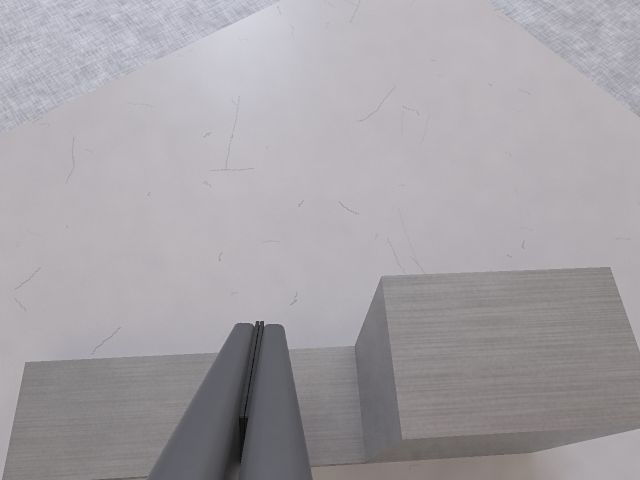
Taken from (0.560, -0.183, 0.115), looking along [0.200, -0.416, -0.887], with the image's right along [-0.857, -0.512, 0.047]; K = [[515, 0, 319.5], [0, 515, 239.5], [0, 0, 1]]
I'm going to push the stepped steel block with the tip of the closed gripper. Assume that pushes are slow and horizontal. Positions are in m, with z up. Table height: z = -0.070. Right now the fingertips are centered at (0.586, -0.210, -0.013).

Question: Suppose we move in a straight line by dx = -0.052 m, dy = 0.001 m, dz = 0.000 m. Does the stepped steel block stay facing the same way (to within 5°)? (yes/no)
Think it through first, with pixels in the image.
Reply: The push goes from (259, 343) to (444, 460).
In the image, it goes mostly right.
The center of mass is at (407, 386). Projected to the push's height, it's at (429, 363).
The push's line passes below the center of mass.
Pushing right, below the center of mass, turns it counterclockwise.
Answer: no

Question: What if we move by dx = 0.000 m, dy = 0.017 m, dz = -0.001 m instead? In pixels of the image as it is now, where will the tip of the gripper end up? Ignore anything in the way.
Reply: (221, 402)

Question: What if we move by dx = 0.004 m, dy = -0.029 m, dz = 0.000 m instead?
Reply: (308, 248)

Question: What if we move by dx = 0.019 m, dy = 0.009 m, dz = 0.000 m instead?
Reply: (177, 333)
